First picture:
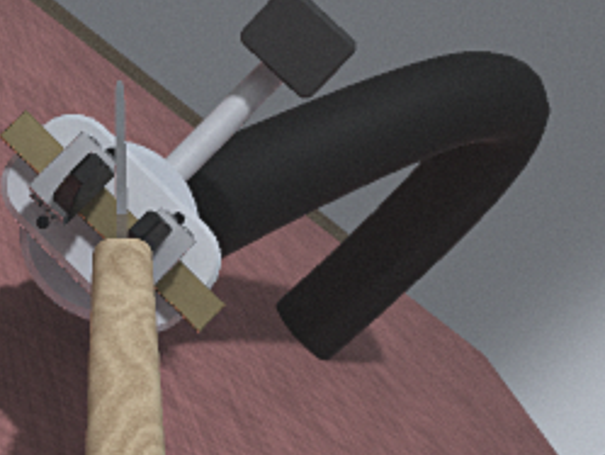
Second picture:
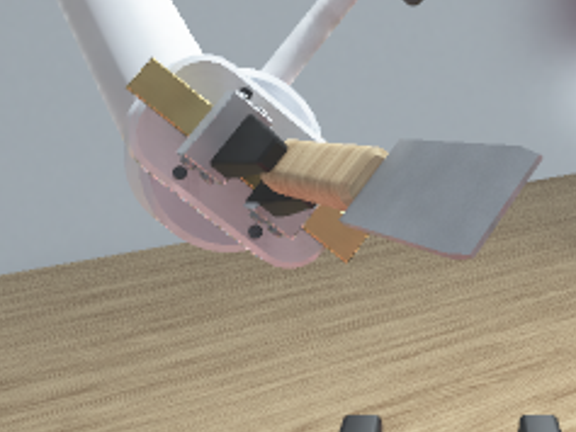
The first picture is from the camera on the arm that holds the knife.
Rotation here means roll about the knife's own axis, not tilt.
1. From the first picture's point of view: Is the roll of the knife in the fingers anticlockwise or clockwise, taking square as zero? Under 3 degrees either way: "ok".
ok
